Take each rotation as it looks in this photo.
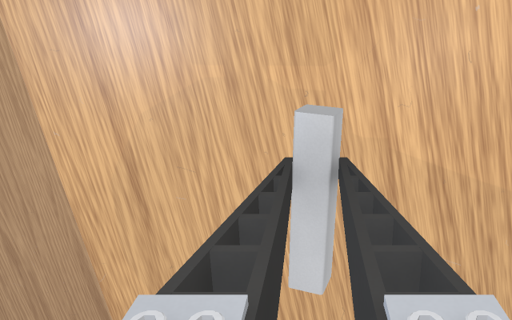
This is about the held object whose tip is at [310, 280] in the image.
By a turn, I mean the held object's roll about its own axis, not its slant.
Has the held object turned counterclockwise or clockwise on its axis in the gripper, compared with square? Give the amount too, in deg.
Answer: Clockwise, 17 degrees
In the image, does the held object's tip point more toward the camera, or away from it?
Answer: Away
